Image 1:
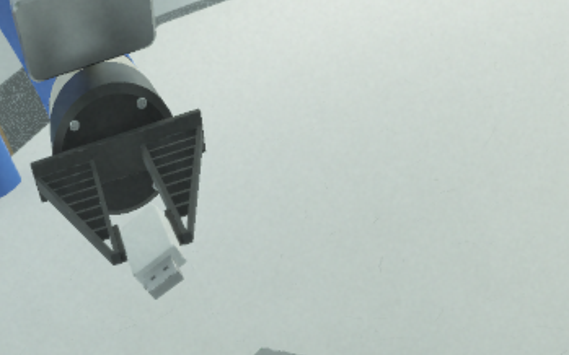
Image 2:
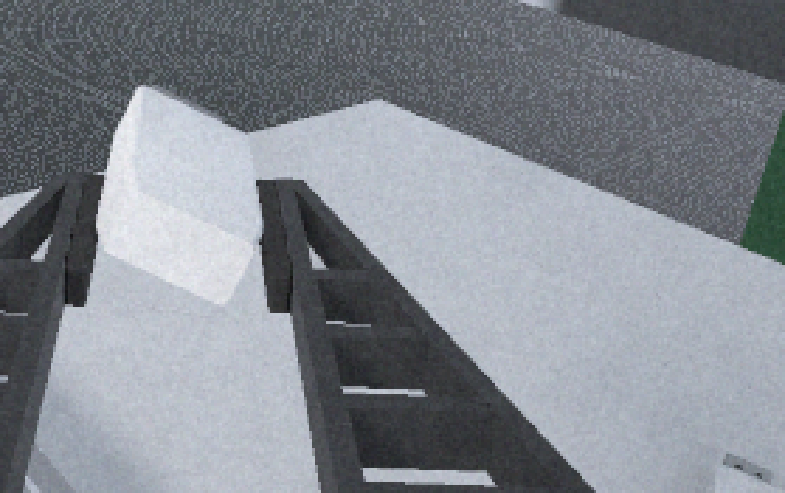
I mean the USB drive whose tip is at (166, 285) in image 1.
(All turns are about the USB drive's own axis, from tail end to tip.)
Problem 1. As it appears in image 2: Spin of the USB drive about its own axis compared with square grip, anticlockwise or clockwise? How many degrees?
24.7° clockwise
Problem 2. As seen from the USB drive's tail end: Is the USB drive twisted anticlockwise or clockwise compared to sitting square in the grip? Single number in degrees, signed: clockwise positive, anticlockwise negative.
24.7
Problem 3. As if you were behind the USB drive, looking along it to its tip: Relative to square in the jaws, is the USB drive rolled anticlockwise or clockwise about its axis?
Clockwise
